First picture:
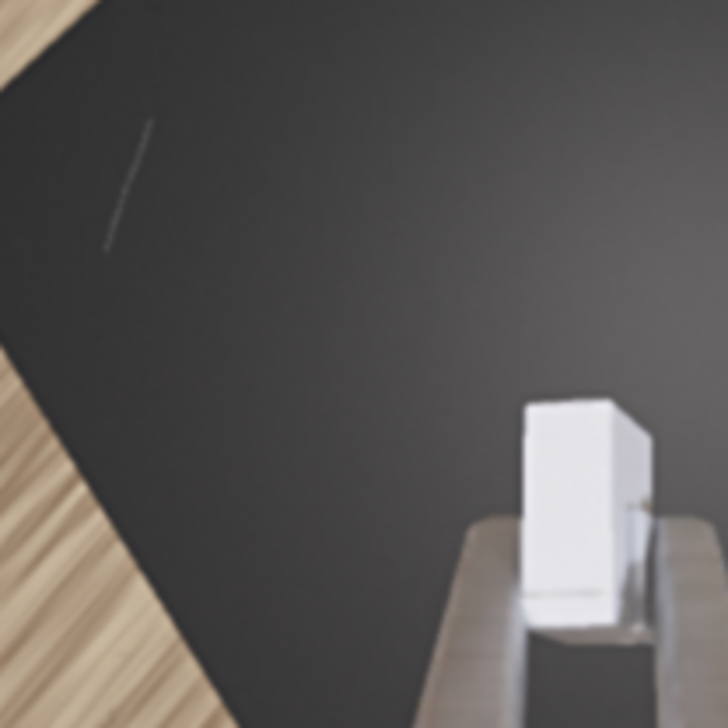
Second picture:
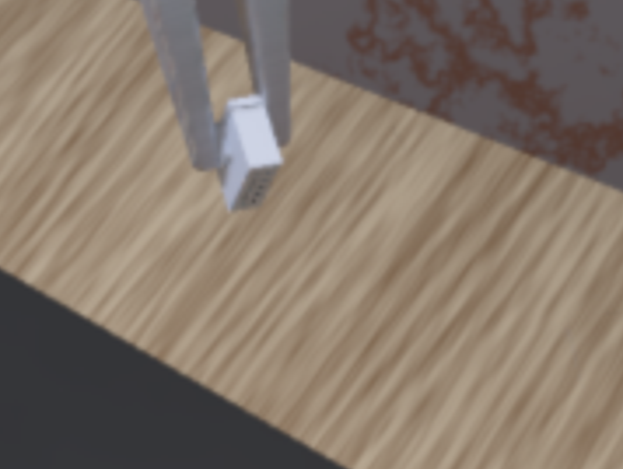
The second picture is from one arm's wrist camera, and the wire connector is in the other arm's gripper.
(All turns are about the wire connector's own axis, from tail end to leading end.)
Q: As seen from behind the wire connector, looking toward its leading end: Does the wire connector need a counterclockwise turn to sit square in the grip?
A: No

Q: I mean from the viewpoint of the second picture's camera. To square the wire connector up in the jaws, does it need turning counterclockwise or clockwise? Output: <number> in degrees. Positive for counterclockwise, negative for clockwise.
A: 14
